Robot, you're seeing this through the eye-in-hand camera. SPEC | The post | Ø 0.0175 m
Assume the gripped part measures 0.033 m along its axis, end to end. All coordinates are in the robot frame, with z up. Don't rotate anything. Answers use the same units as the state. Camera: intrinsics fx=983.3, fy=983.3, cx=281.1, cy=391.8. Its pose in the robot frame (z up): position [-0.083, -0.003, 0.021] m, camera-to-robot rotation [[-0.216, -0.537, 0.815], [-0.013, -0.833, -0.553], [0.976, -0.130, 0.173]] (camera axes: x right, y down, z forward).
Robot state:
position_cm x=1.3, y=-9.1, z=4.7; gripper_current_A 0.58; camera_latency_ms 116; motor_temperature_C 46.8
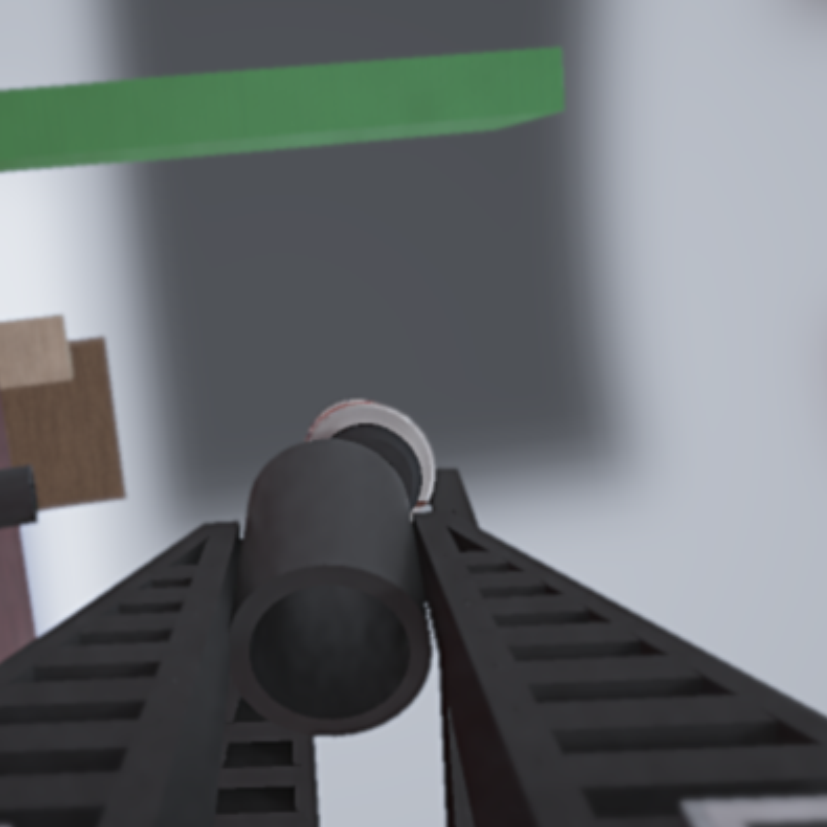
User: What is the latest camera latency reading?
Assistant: 116 ms
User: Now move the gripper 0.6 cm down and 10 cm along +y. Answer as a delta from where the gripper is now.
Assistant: x=0.0, y=10.0, z=-0.6
